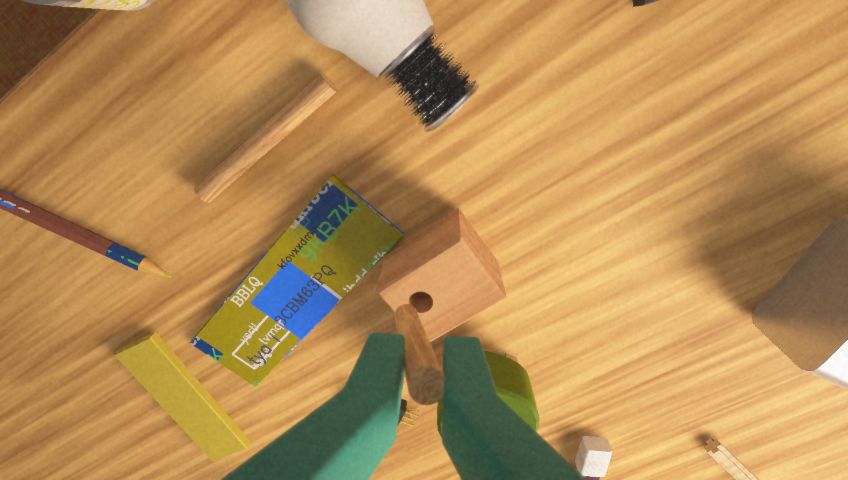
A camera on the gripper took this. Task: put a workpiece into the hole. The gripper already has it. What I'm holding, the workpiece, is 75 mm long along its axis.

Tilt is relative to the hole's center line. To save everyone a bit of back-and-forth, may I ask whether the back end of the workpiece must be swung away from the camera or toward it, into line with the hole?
Away

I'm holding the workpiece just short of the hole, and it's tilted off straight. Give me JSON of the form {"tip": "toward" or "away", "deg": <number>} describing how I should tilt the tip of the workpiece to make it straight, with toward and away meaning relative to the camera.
{"tip": "toward", "deg": 22}

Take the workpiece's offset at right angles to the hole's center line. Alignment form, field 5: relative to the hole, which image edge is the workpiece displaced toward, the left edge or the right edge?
Left edge

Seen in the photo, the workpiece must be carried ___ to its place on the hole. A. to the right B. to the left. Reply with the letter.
A

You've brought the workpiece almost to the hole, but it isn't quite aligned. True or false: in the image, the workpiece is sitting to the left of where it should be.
True

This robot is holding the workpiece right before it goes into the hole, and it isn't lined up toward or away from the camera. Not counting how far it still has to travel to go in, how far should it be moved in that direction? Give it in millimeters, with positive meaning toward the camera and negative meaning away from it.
-1 mm

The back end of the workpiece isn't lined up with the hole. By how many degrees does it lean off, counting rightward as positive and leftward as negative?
+6°

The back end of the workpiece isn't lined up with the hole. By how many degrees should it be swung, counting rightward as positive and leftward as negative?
-6°
